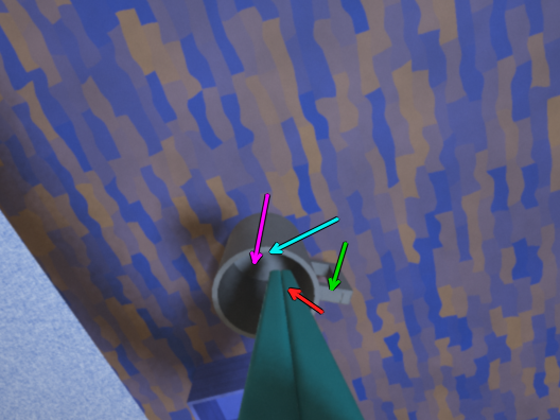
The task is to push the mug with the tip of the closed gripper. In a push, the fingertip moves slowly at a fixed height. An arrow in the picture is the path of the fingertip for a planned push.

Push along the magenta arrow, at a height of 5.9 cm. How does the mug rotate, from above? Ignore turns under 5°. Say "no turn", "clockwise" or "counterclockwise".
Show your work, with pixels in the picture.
The push goes from [267, 195] to [254, 262].
In the picture, it goes mostly down.
The center of mass is at [272, 265]. Projected to the push's height, it's at [274, 283].
The push's line passes left of the center of mass.
Pushing down, left of the center of mass, turns it counterclockwise.
Answer: counterclockwise
